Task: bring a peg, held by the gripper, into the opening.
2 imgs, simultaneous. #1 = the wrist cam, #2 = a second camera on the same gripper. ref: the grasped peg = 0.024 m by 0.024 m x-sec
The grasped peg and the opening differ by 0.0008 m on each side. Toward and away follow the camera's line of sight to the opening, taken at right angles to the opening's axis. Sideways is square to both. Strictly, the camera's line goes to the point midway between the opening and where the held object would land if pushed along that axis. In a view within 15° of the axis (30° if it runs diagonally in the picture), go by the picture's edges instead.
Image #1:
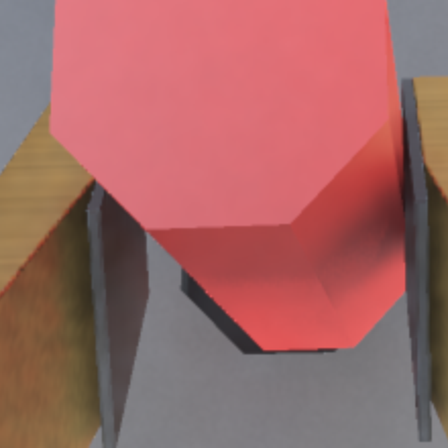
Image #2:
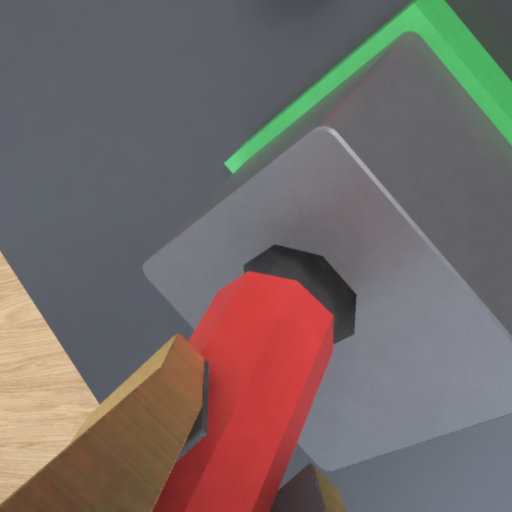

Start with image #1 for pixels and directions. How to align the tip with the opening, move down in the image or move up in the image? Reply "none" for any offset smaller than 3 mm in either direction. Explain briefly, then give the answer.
Tip at (307, 239), opening at (288, 242)
Gap along the axis ≈ 11.2 mm
Pushed straight in, it lands at (304, 255)
Its miss has a component of 12.7 px down in the image
Scale that way ≈ 8.46 px/mm
Offset = 12.7 / 8.46 = 1.5 mm
So: none
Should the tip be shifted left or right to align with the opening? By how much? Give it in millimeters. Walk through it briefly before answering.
Tip at (307, 239), opening at (288, 242)
Gap along the axis ≈ 11.2 mm
Pushed straight in, it lands at (304, 255)
Its miss has a component of 16.3 px right
Scale that way ≈ 8.34 px/mm
Offset = 16.3 / 8.34 = 2.0 mm
So: 2.0 mm left
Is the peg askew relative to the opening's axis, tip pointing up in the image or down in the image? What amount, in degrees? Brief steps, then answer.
Tip at (307, 239)
50 mm back along its center line: (260, 141)
If it were straight, that would be at (328, 138)
The difference has a component of 3.3 px down in the image
At about 11.45 px/mm, that's 3.3 / 11.45 = 0.3 mm
Its back end leans asin(0.3 / 50) = 0° that way
So: 0°
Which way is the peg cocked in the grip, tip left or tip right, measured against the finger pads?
Right
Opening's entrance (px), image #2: (298, 299)
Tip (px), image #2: (275, 320)
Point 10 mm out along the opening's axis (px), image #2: (278, 327)
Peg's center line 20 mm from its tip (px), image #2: (238, 394)
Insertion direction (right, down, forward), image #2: [0.47, -0.51, 0.72]
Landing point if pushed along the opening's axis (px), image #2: (297, 289)
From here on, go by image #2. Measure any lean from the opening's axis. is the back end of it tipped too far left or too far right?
right
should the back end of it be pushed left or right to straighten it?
left
